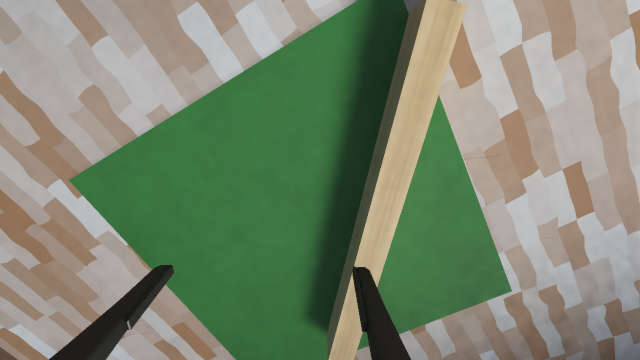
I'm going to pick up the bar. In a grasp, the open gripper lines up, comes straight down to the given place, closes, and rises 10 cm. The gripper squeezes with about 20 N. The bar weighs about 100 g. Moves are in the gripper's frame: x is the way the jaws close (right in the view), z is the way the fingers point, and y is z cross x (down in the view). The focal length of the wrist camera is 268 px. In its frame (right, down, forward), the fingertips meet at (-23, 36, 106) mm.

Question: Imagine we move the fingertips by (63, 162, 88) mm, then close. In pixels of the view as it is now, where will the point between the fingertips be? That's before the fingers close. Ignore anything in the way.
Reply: (361, 351)

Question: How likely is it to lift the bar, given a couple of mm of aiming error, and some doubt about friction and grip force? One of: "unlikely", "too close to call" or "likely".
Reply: too close to call

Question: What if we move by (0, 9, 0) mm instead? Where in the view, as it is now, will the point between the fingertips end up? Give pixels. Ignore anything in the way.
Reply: (264, 287)

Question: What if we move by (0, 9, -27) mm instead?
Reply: (248, 349)

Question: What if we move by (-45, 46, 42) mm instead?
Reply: (207, 285)

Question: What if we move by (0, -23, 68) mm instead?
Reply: (283, 163)

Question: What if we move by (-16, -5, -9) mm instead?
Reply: (212, 275)

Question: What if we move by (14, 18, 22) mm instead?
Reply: (303, 270)

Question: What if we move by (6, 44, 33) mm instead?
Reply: (289, 295)
